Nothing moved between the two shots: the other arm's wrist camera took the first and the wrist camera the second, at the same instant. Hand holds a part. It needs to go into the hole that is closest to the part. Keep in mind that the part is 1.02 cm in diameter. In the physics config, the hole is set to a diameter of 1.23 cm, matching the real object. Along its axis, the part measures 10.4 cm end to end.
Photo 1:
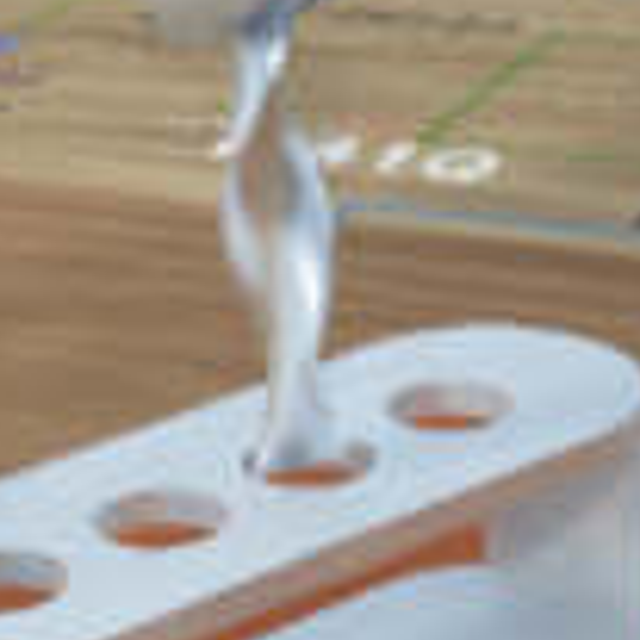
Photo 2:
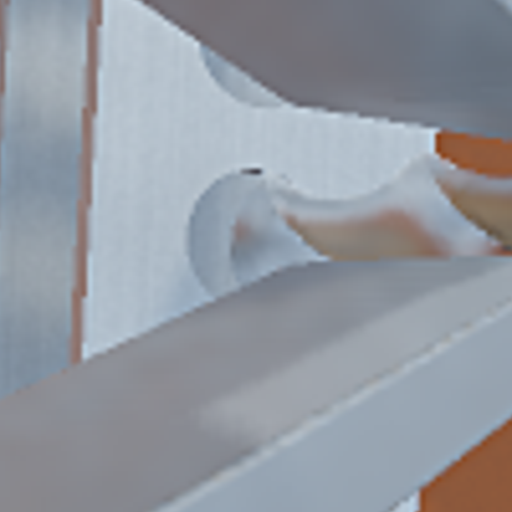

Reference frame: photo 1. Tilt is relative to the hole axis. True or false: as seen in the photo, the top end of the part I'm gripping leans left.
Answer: True

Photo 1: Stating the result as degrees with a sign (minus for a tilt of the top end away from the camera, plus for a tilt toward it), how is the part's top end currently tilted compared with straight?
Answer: -3°
